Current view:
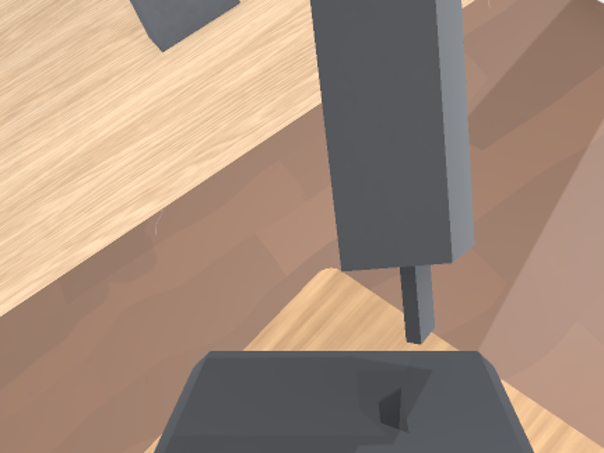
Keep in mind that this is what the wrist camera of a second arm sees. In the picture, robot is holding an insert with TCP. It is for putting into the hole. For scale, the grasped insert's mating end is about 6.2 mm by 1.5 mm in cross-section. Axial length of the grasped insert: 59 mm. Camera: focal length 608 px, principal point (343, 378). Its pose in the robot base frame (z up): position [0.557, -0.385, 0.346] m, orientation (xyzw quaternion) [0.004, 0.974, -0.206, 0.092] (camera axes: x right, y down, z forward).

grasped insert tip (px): (420, 336)
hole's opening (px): (391, 408)
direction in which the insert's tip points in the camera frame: [0.12, 0.95, 0.28]
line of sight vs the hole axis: 58°
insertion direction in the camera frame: [0.00, 0.88, 0.48]
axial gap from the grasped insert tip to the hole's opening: 5.2 mm
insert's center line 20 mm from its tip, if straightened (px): (436, 84)
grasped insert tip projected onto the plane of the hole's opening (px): (416, 387)
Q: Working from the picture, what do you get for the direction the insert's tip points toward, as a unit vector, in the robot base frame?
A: [-0.02, 0.76, -0.66]
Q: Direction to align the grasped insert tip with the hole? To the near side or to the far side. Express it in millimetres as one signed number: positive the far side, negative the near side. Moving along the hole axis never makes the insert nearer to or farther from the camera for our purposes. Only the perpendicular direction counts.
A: -3.9
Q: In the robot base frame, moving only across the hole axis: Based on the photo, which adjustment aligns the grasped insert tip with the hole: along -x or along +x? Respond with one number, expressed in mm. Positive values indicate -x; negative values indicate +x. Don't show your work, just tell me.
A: -2.0
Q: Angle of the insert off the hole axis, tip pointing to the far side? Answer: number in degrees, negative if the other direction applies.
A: -12
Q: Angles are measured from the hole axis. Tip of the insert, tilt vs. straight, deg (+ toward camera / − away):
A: 12°
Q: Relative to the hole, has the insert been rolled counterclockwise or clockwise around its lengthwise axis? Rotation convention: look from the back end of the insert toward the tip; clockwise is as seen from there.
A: clockwise
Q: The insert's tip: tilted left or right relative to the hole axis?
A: right
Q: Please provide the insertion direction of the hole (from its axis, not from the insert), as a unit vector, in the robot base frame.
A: [0.13, 0.61, -0.78]
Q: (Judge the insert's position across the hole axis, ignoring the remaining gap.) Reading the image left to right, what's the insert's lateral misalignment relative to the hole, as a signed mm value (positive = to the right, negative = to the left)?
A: +2.1 mm
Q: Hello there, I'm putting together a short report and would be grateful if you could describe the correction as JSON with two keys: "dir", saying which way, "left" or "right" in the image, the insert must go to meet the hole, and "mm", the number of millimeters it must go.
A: {"dir": "left", "mm": 2.1}
